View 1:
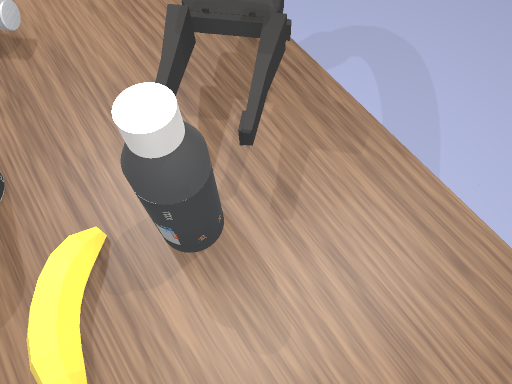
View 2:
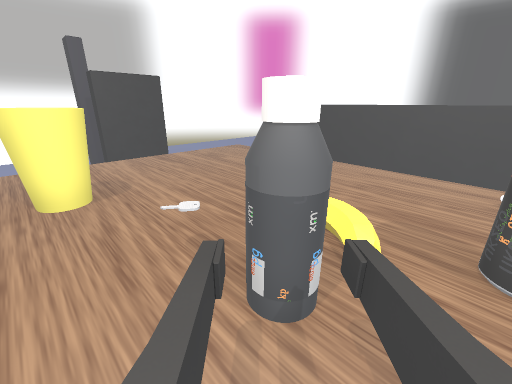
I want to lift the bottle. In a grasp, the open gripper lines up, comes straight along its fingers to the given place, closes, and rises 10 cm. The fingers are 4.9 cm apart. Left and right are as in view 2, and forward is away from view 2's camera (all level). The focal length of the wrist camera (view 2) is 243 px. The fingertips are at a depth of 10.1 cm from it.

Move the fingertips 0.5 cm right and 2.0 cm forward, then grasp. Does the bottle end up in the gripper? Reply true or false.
false
